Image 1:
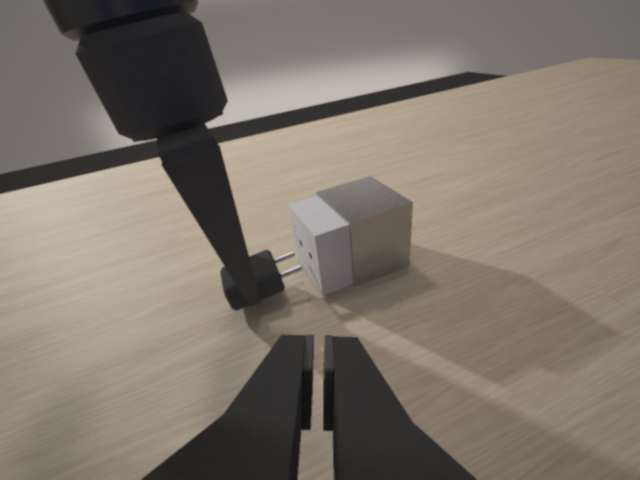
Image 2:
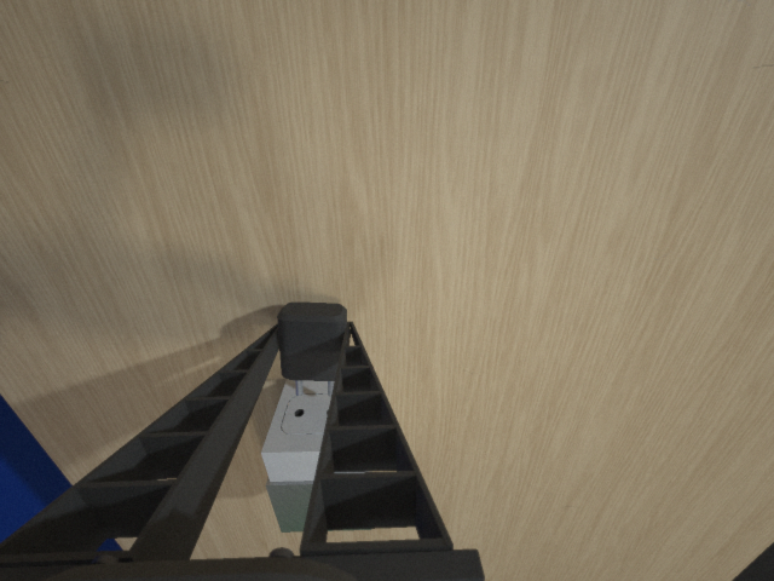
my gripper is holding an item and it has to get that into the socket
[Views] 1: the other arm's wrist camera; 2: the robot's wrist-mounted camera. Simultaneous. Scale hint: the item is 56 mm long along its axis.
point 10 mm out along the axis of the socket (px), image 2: [313, 400]
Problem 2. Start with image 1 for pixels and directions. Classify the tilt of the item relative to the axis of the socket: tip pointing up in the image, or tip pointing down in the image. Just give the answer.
up
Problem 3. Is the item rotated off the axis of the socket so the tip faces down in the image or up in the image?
up
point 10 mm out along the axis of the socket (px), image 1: [293, 253]
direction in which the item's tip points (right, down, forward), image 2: [-0.05, 0.93, 0.35]
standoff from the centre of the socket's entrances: 7.3 mm
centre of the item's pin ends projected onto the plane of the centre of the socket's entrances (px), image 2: [317, 403]
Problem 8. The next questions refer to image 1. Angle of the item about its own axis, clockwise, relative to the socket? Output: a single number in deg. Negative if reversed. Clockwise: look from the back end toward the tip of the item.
0
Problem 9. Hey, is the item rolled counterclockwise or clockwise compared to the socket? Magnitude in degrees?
0 deg
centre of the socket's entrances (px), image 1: [305, 249]
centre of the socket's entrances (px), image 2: [315, 412]
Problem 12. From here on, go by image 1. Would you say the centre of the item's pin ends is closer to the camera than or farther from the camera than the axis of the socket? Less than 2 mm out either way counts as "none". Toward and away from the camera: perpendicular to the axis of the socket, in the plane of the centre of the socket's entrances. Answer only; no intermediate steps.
farther
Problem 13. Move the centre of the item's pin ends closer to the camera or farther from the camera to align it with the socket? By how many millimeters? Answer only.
4.1 mm closer
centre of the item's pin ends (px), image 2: [315, 394]
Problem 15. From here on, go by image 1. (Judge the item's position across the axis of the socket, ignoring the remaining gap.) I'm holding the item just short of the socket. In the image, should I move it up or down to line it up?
up
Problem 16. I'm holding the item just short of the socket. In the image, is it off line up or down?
down
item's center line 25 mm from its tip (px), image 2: [314, 358]
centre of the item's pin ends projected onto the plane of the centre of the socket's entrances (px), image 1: [306, 256]
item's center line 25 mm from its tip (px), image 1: [266, 273]
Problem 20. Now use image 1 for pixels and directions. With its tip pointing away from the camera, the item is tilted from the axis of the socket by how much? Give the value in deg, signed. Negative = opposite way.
-8
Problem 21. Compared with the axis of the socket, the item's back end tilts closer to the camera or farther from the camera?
farther
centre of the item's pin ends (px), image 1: [297, 260]
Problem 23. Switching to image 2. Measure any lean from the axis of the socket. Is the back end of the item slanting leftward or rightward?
It slants rightward.
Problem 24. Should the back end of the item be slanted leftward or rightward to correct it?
It should be slanted leftward.
